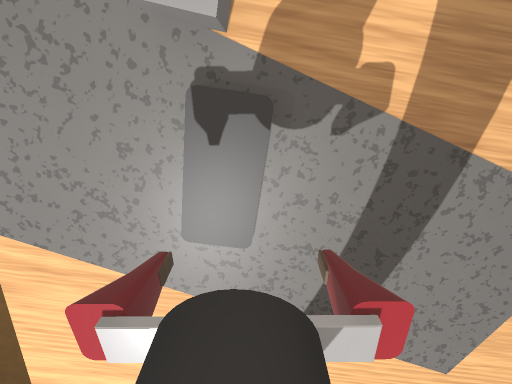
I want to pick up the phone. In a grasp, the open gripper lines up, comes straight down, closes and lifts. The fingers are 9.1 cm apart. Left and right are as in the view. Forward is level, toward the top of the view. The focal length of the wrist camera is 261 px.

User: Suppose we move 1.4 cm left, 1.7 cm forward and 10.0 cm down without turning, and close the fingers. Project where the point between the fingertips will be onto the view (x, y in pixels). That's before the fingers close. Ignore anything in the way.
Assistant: (234, 176)

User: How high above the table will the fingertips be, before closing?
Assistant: 0.5 cm

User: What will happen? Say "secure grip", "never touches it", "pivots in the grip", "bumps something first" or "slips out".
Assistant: bumps something first

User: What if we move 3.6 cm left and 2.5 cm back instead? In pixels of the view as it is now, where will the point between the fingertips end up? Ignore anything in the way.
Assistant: (191, 287)

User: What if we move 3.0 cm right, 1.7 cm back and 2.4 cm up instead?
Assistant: (297, 307)

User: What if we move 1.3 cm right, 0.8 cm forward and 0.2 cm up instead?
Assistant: (266, 247)

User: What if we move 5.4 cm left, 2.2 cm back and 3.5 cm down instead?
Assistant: (179, 251)

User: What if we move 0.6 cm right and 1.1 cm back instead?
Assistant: (255, 271)

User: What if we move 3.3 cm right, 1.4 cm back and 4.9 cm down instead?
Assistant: (287, 233)

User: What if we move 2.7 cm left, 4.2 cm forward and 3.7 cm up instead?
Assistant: (177, 230)

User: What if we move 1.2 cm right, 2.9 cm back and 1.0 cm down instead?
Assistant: (263, 281)
